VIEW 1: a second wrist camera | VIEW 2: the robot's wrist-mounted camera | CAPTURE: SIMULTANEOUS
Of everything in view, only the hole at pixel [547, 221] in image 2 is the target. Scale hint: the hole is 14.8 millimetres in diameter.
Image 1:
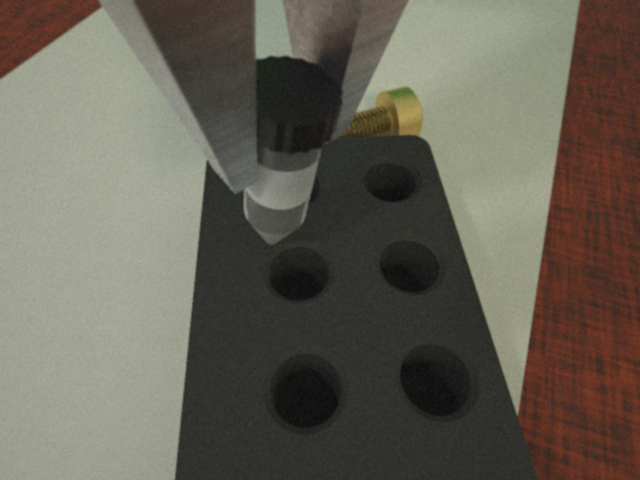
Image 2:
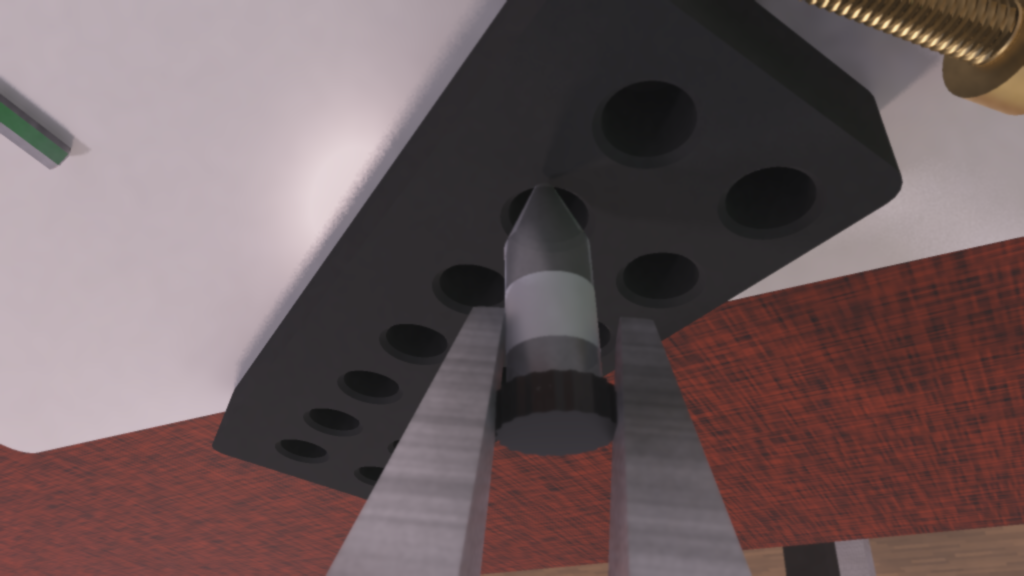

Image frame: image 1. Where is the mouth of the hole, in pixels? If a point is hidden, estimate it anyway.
(298, 269)
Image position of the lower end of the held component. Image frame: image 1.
(271, 238)
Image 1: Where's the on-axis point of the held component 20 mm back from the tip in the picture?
(278, 186)
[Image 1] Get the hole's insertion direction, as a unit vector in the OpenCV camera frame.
[-0.01, 0.54, 0.84]
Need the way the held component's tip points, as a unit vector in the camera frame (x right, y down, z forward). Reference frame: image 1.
[-0.17, 0.54, 0.83]
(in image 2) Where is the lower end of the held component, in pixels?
(543, 189)
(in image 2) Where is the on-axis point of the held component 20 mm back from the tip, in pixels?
(549, 289)
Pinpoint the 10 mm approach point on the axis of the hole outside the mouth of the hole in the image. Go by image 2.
(543, 262)
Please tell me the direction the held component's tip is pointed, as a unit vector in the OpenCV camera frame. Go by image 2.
[-0.02, -0.84, 0.54]
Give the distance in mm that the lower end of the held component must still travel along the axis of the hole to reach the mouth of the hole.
2 mm
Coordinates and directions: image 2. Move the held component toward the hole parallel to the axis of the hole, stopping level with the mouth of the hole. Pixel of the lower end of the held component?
(544, 180)
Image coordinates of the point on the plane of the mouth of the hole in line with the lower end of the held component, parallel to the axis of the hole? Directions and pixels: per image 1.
(272, 243)
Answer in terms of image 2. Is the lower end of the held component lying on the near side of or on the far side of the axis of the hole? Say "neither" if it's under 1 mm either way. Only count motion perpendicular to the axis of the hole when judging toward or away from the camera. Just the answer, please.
near side
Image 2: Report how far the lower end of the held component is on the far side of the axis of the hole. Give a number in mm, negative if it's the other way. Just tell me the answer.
-10
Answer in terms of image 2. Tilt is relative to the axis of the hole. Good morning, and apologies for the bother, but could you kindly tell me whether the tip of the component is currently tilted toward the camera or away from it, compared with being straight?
Toward
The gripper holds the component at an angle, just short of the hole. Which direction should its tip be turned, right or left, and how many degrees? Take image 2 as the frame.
Right, 7 degrees
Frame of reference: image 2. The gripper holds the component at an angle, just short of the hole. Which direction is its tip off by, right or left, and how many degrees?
Left, 7 degrees
